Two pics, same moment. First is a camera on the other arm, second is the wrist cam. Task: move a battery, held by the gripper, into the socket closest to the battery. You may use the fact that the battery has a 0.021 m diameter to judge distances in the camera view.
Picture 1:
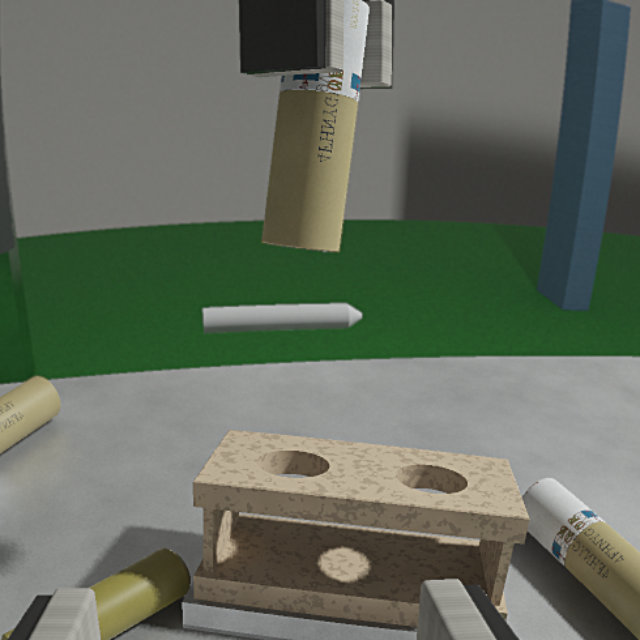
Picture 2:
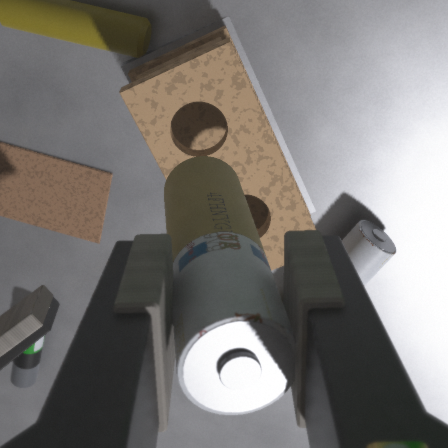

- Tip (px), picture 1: [300, 247]
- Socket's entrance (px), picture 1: [293, 463]
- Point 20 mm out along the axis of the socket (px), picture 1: [297, 398]
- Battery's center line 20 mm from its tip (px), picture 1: [309, 175]
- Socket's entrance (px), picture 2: [199, 129]
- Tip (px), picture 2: [202, 191]
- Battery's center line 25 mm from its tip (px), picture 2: [211, 236]
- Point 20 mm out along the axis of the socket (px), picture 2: [199, 147]
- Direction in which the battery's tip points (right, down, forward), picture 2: [-0.14, -0.38, 0.92]
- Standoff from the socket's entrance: 62.5 mm
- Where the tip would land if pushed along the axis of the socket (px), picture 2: [200, 124]
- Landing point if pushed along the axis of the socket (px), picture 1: [288, 461]

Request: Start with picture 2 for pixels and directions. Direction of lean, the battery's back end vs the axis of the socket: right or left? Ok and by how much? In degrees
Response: Right, 5 deg

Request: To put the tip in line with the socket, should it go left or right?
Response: Left

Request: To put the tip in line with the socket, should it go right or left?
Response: Left

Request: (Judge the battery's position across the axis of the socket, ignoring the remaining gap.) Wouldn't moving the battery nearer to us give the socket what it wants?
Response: No

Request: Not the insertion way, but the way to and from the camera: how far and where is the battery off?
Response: 2.0 mm too close to the camera

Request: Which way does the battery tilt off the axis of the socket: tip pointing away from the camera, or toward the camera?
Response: Toward

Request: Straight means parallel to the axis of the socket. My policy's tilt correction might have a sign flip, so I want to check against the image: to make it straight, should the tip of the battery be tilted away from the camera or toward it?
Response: The tip should be tilted away from the camera.
